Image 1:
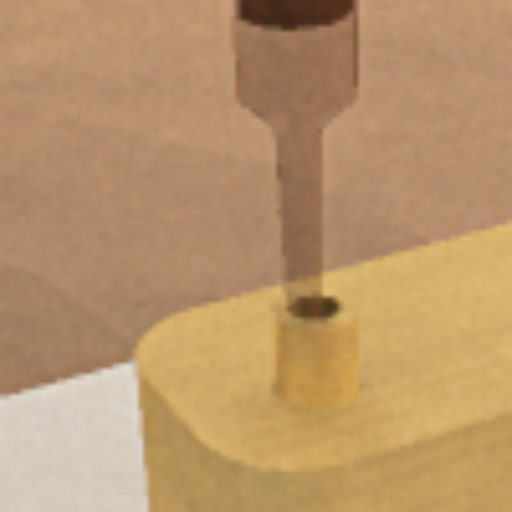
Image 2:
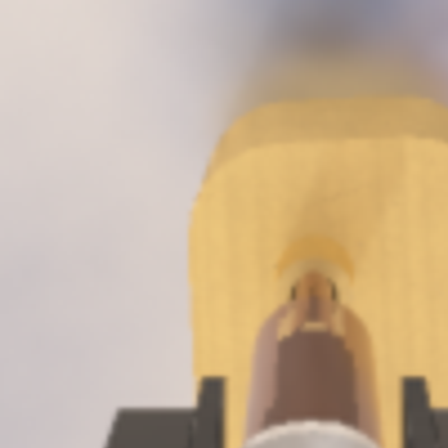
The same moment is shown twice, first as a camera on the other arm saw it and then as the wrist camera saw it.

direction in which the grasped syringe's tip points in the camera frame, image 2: [0.00, 0.00, 1.00]
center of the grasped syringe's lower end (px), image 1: (304, 306)
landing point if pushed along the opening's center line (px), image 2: (313, 287)
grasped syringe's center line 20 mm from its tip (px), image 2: (313, 356)
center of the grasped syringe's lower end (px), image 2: (313, 288)
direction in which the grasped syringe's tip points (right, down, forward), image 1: [0.04, 0.86, 0.51]
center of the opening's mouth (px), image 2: (314, 298)
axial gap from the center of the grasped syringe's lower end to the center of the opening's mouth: 0.4 mm

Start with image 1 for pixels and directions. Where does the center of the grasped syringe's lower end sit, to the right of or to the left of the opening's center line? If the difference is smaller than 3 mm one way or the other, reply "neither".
neither

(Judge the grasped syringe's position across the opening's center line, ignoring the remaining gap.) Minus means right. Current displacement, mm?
1.0 mm
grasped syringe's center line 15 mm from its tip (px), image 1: (299, 153)
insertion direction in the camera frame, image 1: [0.04, 0.85, 0.53]
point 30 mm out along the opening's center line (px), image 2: (308, 408)
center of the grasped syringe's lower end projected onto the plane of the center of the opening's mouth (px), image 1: (304, 310)

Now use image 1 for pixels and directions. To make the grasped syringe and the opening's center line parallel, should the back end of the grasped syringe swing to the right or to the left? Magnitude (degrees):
0 degrees
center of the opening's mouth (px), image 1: (315, 307)
